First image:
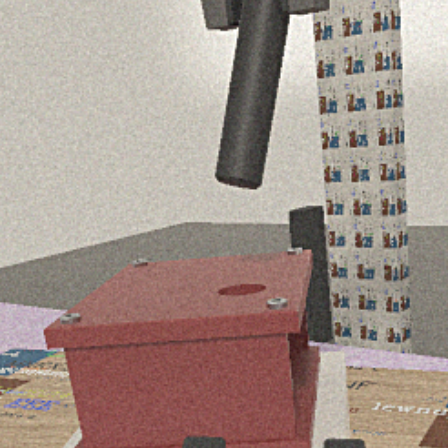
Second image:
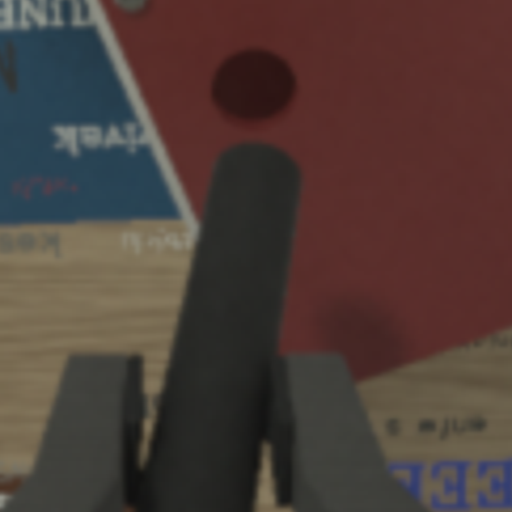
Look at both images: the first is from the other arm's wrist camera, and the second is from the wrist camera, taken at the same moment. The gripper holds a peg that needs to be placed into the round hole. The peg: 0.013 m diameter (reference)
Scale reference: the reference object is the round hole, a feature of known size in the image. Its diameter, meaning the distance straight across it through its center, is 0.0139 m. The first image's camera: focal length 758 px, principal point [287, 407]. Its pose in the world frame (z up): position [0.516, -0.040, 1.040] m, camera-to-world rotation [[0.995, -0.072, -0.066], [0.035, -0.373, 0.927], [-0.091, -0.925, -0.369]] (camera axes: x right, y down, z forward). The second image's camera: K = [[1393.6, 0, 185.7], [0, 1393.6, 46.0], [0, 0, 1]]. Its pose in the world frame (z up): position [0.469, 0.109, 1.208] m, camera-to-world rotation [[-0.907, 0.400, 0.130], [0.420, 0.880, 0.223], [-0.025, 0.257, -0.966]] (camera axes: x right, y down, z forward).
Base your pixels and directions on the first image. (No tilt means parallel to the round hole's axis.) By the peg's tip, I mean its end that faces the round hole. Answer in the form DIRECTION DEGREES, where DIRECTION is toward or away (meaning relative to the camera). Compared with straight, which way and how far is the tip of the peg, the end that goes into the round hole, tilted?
toward 12
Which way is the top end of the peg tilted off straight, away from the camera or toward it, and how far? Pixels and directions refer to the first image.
Away from the camera, 12 degrees
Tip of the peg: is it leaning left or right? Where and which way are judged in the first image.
Left.
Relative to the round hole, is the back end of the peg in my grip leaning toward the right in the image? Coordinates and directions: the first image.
Yes
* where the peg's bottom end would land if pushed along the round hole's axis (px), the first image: [249, 286]
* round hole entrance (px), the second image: [254, 90]
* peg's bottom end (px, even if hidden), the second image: [257, 173]
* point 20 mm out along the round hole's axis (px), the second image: [257, 129]
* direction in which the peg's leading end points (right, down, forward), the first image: [-0.18, 0.97, 0.15]
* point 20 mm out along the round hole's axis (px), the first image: [233, 217]
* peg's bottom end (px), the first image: [237, 184]
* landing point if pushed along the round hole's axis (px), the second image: [253, 113]
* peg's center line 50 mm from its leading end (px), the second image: [205, 450]
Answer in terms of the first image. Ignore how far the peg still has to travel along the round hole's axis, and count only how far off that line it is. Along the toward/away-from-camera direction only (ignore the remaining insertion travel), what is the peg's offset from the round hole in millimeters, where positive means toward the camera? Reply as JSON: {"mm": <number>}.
{"mm": -3}
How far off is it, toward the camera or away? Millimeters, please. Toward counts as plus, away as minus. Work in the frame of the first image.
-3 mm
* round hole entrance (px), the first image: [241, 289]
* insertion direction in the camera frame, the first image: [0.09, 0.92, 0.37]
